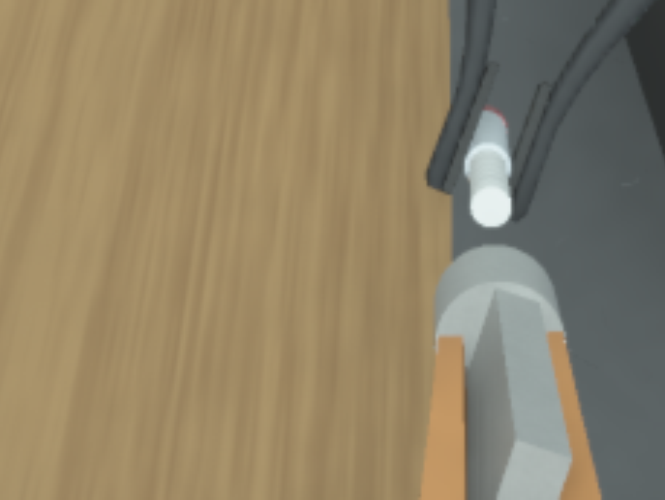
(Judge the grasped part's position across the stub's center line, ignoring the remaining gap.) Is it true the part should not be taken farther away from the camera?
No
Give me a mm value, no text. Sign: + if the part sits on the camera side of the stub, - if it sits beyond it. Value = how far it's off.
1.3
